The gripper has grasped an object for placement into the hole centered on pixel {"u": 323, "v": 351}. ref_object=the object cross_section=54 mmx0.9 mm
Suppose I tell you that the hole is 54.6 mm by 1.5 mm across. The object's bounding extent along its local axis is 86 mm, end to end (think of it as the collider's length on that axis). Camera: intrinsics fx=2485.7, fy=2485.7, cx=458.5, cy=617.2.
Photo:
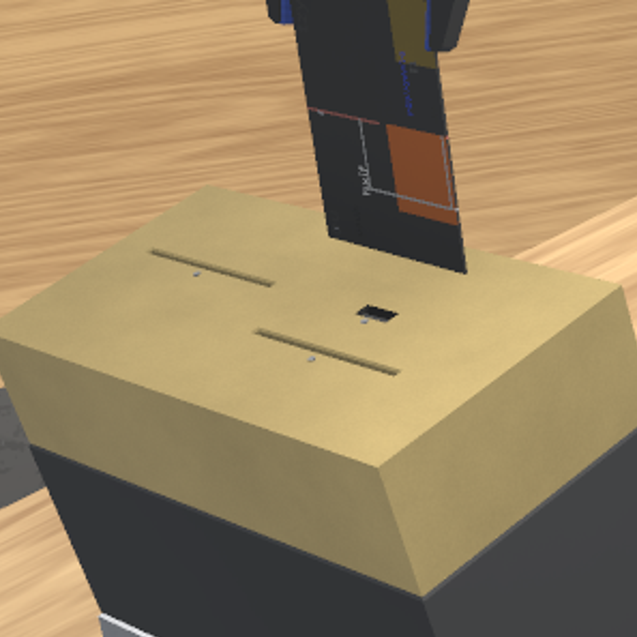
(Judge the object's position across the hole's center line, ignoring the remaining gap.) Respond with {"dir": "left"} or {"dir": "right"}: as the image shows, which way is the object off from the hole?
{"dir": "right"}

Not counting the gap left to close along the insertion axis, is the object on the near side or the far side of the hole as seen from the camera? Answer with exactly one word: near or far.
far

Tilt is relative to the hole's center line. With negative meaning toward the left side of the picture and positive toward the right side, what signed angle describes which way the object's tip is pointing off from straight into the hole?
-9°

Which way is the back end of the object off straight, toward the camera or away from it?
Away from the camera, by 6°.

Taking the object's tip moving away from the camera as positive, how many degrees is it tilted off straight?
-6°
